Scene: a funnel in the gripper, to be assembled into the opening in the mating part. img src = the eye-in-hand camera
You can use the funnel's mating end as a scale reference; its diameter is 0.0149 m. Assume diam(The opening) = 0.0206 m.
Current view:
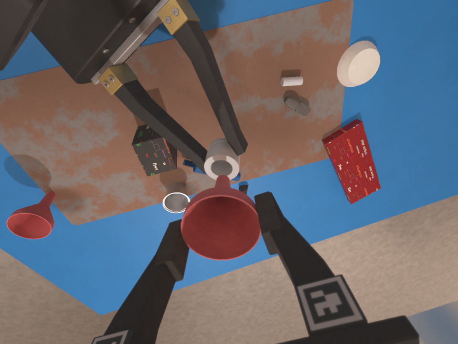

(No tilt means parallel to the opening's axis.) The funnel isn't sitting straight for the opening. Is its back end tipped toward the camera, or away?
Toward
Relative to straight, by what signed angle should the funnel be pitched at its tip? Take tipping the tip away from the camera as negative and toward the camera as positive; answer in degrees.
+19.1°
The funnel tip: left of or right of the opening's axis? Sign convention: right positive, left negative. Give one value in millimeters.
3
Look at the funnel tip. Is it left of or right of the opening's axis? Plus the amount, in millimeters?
Right, 3 mm
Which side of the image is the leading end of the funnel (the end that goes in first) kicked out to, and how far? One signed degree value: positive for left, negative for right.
2.4°
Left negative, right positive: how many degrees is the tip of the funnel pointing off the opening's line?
-2.4°
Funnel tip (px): (223, 180)
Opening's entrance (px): (221, 168)
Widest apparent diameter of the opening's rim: 22 px
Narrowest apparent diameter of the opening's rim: 16 px
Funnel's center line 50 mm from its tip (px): (221, 214)
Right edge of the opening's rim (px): (232, 170)
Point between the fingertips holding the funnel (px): (221, 216)
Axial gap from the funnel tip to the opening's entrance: 16 mm
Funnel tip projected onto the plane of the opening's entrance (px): (224, 168)
